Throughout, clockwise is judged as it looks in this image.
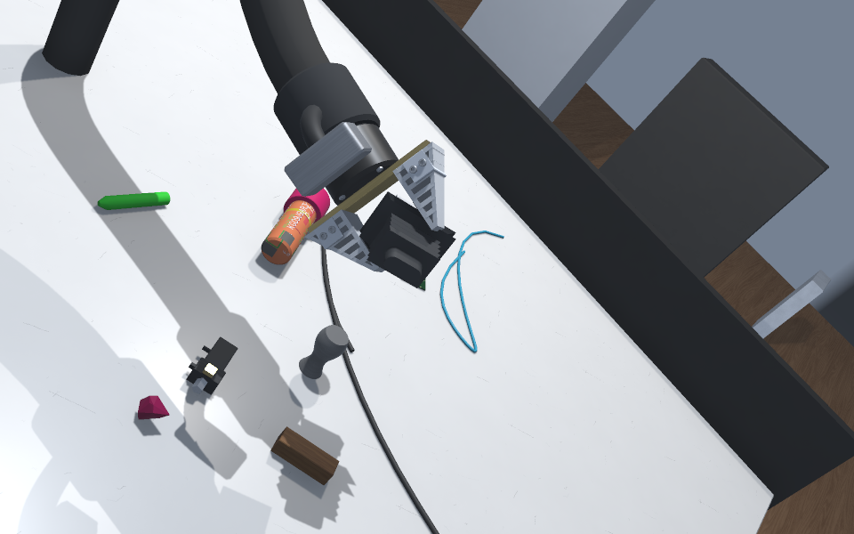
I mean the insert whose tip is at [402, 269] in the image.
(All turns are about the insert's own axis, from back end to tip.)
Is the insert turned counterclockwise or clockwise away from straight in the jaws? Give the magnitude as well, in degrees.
Counterclockwise, 19 deg
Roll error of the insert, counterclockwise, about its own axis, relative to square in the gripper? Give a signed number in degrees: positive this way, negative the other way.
+19
